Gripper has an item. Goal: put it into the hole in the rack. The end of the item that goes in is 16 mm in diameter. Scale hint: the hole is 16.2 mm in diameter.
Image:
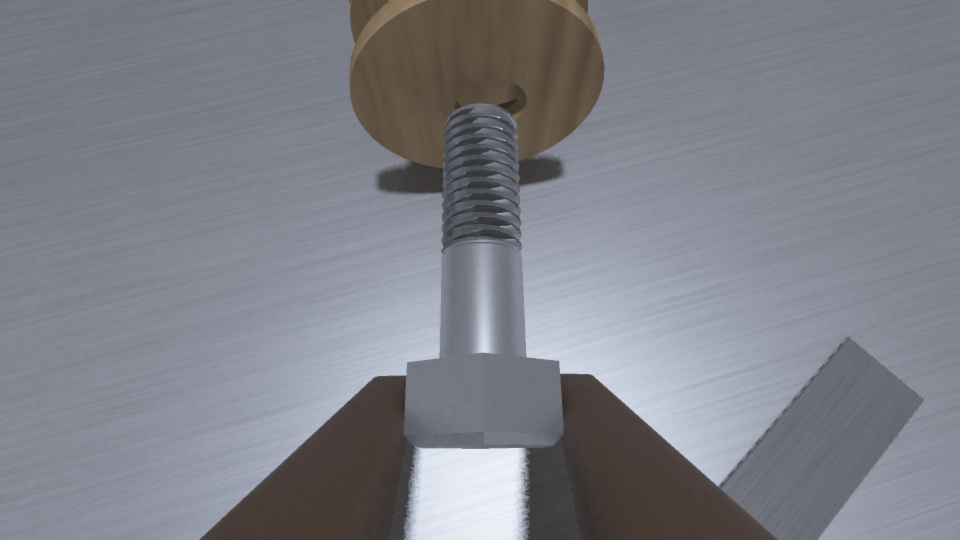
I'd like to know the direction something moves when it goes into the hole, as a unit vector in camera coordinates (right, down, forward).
[-0.09, -0.93, 0.36]

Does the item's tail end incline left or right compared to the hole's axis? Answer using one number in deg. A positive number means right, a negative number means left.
-5

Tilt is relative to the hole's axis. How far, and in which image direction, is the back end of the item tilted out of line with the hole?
5° to the left

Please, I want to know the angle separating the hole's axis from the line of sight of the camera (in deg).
51°

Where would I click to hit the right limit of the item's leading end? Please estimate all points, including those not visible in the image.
(514, 123)

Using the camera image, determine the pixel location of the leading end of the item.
(480, 126)

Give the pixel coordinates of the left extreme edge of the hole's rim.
(454, 110)

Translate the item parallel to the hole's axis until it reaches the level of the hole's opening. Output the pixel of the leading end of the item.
(477, 101)

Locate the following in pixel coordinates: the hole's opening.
(490, 105)

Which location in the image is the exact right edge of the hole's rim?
(526, 100)

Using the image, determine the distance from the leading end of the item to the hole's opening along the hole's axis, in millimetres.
7 mm

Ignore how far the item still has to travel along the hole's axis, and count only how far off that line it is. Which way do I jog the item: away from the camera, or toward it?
away

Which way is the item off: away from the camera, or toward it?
toward

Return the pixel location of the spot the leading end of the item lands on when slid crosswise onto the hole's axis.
(493, 129)

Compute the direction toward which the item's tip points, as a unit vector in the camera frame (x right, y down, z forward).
[-0.01, -0.93, 0.36]
